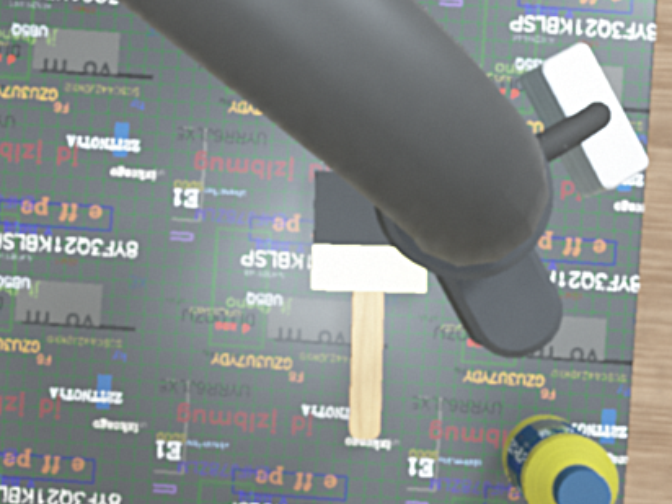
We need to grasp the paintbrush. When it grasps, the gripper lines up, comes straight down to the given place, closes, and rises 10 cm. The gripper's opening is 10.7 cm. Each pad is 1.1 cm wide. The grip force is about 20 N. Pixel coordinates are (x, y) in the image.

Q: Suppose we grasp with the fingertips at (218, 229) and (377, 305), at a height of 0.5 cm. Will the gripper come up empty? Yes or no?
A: Yes
